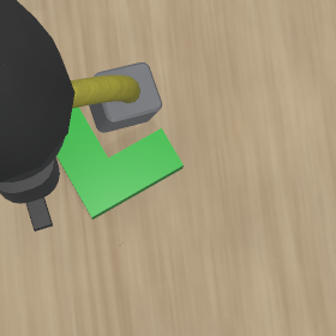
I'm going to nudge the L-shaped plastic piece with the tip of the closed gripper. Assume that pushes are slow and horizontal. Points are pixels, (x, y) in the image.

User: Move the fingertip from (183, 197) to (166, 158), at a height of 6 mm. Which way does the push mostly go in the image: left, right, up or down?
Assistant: up

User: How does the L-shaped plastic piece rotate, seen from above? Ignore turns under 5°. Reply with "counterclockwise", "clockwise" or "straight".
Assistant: counterclockwise
